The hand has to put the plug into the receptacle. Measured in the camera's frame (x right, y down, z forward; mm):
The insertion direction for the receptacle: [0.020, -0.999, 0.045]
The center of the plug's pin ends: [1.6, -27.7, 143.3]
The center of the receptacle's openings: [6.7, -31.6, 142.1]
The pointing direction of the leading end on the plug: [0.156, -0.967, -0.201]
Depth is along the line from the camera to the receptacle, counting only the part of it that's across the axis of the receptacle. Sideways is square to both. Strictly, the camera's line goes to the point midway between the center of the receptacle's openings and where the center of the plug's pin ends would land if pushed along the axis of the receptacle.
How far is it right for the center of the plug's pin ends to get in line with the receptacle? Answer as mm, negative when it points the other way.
5
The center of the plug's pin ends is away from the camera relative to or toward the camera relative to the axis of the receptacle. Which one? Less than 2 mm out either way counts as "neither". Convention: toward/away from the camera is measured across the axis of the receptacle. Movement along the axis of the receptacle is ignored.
neither
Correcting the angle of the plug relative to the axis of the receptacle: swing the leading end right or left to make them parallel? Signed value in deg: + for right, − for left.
-8
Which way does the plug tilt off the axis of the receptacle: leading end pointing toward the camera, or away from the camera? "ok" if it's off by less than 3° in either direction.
toward
